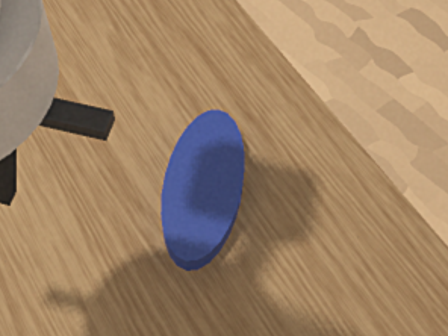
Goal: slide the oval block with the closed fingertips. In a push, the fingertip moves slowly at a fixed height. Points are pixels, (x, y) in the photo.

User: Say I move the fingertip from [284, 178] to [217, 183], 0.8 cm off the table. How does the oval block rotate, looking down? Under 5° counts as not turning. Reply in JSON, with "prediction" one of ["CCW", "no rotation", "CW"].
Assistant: {"prediction": "no rotation"}
